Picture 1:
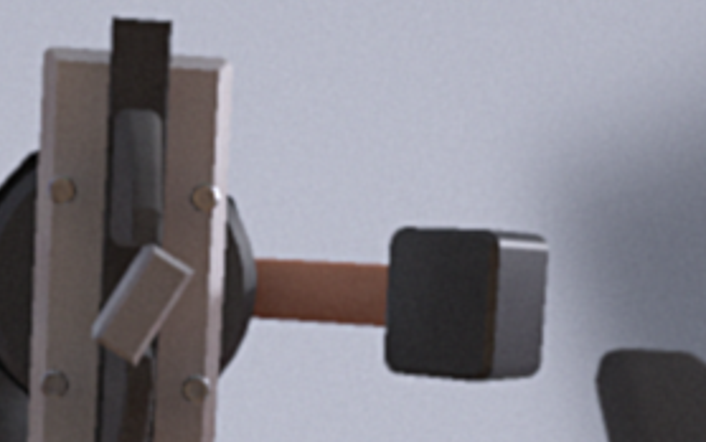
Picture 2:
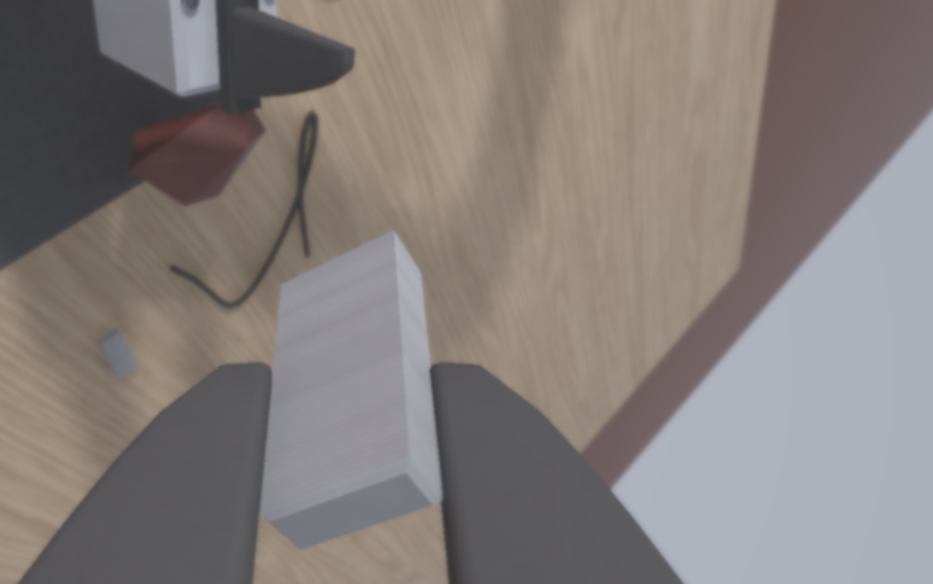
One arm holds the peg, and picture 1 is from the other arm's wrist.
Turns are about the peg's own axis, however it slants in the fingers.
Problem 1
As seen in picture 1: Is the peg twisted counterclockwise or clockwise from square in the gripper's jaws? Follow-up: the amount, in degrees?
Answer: Clockwise, 30.1 degrees
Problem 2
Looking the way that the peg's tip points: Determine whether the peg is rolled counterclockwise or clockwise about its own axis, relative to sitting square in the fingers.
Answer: Counterclockwise
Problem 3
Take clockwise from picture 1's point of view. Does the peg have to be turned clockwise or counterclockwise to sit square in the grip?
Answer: Counterclockwise
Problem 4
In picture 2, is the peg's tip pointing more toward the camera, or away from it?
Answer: Away
